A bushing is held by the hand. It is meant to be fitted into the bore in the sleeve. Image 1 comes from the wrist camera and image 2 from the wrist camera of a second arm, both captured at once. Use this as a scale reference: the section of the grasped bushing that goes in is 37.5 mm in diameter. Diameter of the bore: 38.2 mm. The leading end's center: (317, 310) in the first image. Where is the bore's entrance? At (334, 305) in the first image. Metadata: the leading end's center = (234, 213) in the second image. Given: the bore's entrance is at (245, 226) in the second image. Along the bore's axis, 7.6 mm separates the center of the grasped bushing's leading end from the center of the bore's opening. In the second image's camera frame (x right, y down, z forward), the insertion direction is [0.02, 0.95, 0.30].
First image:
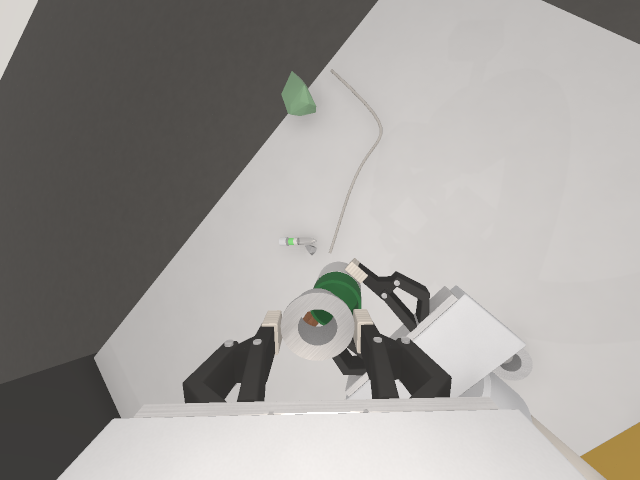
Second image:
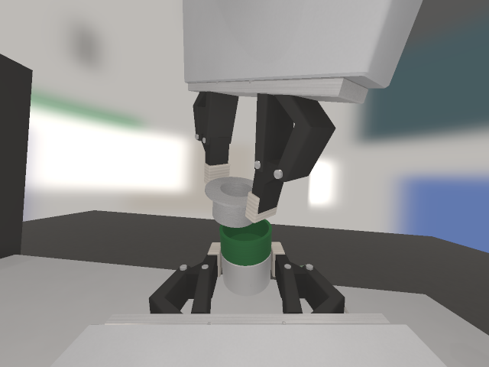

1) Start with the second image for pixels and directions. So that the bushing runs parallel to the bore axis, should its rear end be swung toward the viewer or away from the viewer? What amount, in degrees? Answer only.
7° away

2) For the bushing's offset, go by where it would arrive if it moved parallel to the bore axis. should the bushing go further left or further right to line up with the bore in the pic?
further right

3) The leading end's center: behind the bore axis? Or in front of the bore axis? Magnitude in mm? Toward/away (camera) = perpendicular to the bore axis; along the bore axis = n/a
9.3 mm behind

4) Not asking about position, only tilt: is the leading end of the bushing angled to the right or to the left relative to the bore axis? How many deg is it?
7° left

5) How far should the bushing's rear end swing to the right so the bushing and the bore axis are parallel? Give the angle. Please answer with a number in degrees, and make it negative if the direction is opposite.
-7

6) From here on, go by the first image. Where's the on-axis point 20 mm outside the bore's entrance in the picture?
(332, 318)

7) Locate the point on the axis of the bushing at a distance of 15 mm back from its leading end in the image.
(317, 320)

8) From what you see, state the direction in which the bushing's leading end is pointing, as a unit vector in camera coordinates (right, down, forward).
[-0.02, -0.17, 0.98]

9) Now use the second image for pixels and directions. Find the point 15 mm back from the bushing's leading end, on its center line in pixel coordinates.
(236, 198)

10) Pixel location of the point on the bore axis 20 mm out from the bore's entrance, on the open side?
(245, 204)

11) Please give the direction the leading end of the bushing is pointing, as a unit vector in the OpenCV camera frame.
[-0.11, 0.91, 0.40]

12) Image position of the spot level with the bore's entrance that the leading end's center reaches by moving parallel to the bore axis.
(234, 221)

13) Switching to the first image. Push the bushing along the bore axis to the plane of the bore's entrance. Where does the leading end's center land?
(319, 306)

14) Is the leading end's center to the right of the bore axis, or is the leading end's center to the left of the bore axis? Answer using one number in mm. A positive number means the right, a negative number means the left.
-12.1
